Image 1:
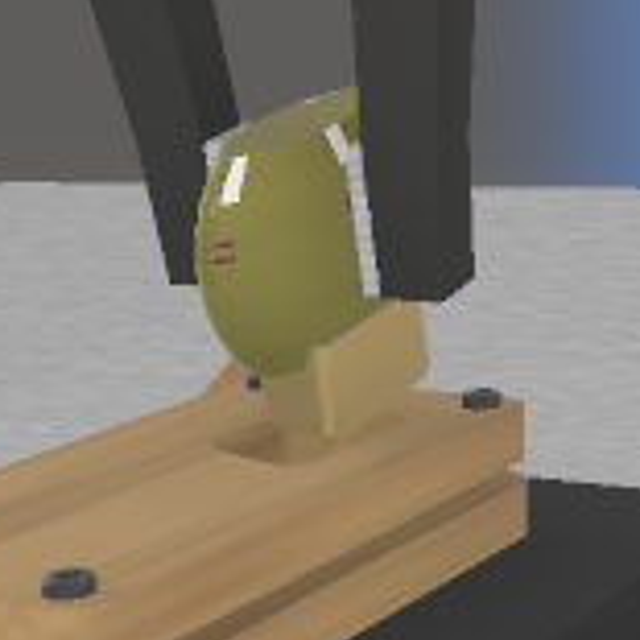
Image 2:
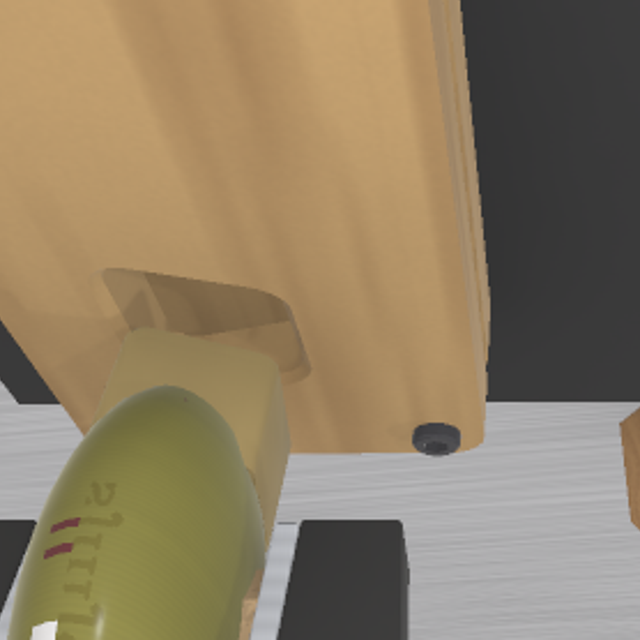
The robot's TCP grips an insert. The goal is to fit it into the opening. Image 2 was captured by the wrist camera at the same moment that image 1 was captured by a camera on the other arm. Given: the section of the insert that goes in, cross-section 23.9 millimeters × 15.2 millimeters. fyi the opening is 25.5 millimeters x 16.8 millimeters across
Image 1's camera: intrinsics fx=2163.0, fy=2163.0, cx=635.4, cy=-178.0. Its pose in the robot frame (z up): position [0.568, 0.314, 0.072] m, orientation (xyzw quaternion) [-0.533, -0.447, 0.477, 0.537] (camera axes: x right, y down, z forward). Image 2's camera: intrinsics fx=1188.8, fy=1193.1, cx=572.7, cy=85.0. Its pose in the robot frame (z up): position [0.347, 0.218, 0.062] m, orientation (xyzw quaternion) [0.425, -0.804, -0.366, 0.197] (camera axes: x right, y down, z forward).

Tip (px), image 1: [341, 401]
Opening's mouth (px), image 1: [300, 435]
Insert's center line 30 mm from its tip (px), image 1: [311, 189]
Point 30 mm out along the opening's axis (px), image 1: [295, 206]
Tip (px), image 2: [216, 399]
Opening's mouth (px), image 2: [210, 339]
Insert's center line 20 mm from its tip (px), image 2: [164, 574]
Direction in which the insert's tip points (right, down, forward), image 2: [0.00, -0.60, 0.80]
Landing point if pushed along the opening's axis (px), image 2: [220, 377]
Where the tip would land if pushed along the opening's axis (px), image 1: [341, 420]

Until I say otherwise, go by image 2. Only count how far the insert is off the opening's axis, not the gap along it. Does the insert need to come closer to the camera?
Yes.

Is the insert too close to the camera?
No.

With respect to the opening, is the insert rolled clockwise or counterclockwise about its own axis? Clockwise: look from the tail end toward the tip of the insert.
Clockwise

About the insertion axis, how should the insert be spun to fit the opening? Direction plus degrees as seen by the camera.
CCW 2°

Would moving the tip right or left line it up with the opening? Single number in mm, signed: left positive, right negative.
2

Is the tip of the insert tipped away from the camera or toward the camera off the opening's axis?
Away

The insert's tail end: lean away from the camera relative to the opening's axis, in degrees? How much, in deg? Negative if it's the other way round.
-11

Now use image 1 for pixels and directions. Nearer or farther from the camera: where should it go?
nearer

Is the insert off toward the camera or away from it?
away
